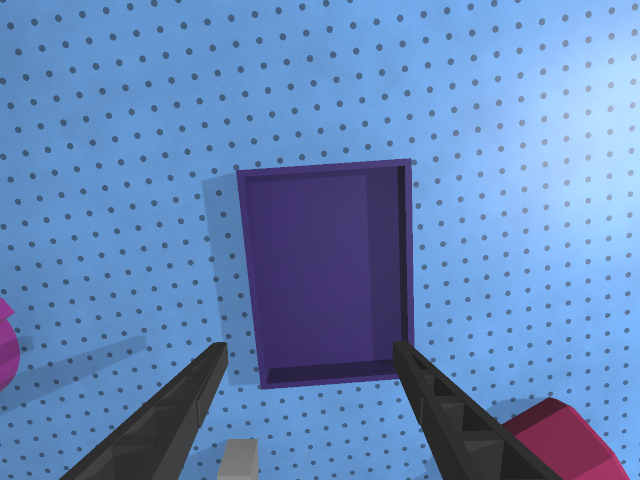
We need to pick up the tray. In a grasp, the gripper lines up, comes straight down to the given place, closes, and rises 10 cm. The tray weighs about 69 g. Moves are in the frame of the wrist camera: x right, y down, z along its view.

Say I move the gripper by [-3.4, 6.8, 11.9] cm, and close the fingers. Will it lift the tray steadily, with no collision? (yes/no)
no

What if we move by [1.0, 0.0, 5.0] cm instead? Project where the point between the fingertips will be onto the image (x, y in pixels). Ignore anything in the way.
[333, 320]

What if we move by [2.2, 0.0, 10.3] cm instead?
[348, 301]
